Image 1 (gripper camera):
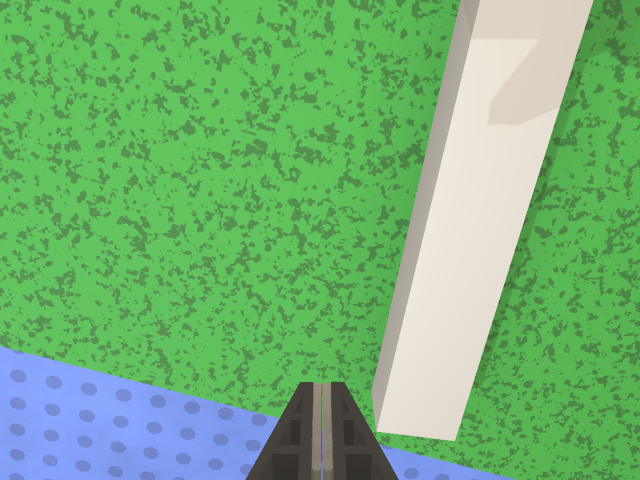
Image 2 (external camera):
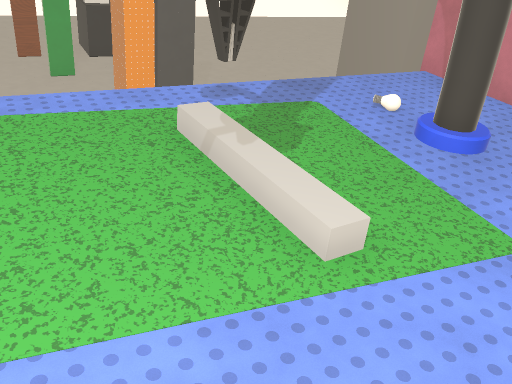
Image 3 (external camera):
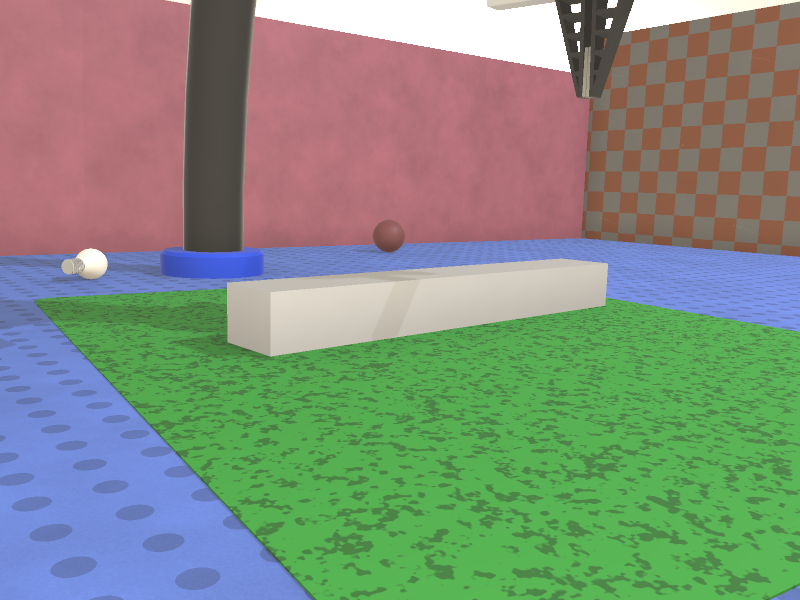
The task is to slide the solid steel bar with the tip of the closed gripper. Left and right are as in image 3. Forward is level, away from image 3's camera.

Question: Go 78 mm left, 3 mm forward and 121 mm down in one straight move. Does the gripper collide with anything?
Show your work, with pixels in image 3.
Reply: Path of the gripper's tip: (588, 97) to (440, 307)
Height above the table: 131 mm to 10 mm
After 121 mm, a finger hits the solid steel bar at (465, 274).
Answer: Yes.
